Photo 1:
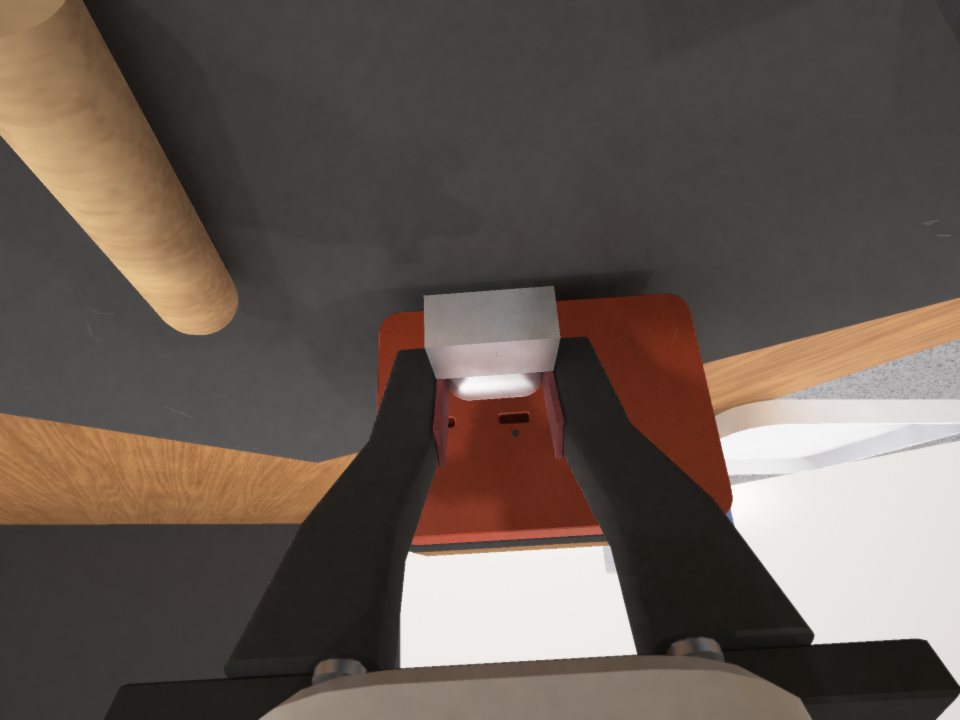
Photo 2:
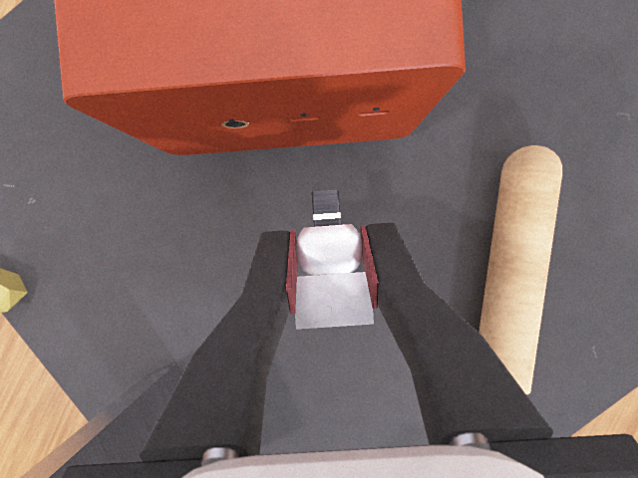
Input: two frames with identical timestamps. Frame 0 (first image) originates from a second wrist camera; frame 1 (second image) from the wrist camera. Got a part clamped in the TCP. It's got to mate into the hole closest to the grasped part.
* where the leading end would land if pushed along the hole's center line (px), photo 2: (319, 118)
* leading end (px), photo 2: (325, 190)
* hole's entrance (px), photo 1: (514, 417)
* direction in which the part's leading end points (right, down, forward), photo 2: [-0.07, -1.00, -0.03]
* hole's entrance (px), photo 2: (304, 118)
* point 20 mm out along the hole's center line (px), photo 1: (514, 395)
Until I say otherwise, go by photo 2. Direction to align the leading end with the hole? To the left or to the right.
left
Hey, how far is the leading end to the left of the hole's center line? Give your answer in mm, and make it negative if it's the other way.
-4.7
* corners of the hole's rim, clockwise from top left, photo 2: (289, 118), (318, 116), (318, 119), (290, 121)
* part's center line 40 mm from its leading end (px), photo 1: (490, 319)
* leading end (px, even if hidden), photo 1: (495, 392)
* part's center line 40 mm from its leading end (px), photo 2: (334, 318)
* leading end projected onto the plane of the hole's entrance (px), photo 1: (497, 417)
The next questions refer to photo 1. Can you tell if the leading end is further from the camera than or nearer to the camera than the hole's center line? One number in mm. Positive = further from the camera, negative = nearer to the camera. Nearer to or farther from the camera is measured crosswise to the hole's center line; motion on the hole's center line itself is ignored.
0.1
